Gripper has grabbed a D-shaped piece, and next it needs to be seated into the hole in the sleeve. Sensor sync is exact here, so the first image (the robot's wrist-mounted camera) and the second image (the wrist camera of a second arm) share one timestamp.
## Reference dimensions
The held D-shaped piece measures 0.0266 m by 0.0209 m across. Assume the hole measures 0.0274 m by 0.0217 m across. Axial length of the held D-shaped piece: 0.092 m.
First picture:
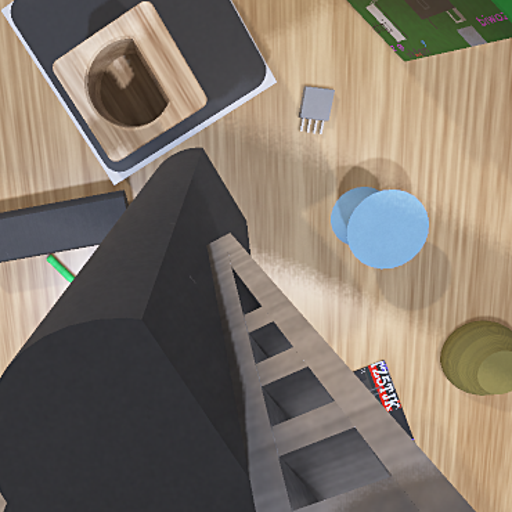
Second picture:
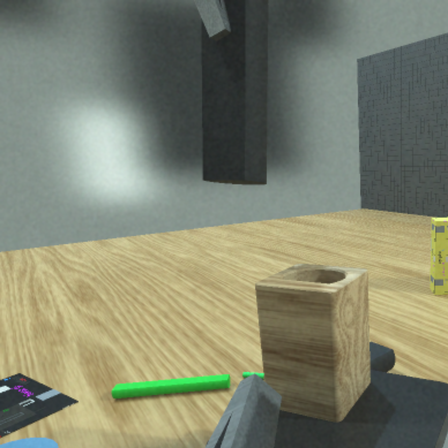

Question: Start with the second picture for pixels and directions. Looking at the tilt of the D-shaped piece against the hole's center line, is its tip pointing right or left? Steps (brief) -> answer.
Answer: Tip at [235, 182]
50 mm back along its center line: [235, 60]
If it were straight, that would be at [222, 55]
The difference has a component of 11.7 px right
At about 2.54 px/mm, that's 11.7 / 2.54 = 4.6 mm
Its upper end leans asin(4.6 / 50) = 5° that way, so its tip points left
Answer: left
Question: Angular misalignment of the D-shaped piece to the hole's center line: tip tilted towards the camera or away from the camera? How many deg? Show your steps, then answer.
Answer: If it were straight, the D-shaped piece would be seen about 87° from end-on
It's seen about 94° from end-on
Its upper end leans 94 - 87 = 7° away from the camera, so its tip points towards the camera
Answer: towards, 7 degrees
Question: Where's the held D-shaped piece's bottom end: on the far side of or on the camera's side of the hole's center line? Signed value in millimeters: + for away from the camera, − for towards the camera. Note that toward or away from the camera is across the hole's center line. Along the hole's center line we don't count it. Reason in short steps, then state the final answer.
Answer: Tip at [235, 182], hole at [314, 275]
Gap along the axis ≈ 39.5 mm
Pushed straight in, it lands at [244, 269]
Its miss has a component of 11.5 px away from the camera
Scale that way ≈ 0.56 px/mm
Offset = 11.5 / 0.56 = 20.5 mm
Answer: 20.5
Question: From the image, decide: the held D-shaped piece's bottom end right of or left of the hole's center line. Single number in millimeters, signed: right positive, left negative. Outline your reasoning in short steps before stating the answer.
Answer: Tip at [235, 182], hole at [314, 275]
Gap along the axis ≈ 39.5 mm
Pushed straight in, it lands at [244, 269]
Its miss has a component of 68.9 px left
Scale that way ≈ 2.3 px/mm
Offset = 68.9 / 2.3 = 30.0 mm
Answer: -30.0
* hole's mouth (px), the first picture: [130, 84]
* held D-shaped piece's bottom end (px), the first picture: [199, 199]
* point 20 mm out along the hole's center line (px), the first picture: [126, 79]
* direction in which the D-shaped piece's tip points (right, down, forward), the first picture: [0.15, -0.30, 0.94]
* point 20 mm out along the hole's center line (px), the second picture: [311, 229]
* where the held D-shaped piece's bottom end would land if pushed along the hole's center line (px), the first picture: [189, 180]
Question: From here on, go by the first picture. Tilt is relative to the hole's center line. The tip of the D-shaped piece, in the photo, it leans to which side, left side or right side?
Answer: right
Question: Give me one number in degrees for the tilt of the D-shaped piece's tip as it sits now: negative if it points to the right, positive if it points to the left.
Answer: -8°
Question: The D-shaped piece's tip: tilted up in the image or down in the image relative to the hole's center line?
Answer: up
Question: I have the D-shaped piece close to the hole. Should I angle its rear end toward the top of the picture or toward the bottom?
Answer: Top
